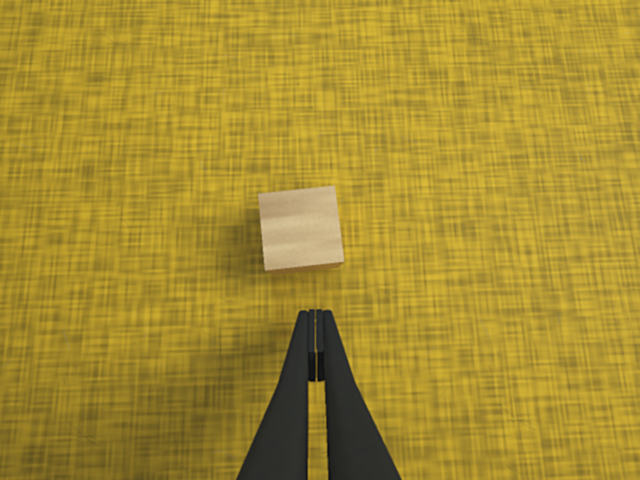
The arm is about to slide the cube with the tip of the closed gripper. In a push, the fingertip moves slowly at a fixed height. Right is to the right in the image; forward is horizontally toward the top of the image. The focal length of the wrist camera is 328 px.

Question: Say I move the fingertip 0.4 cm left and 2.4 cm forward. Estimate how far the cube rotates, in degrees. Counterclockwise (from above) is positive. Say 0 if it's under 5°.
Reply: 0
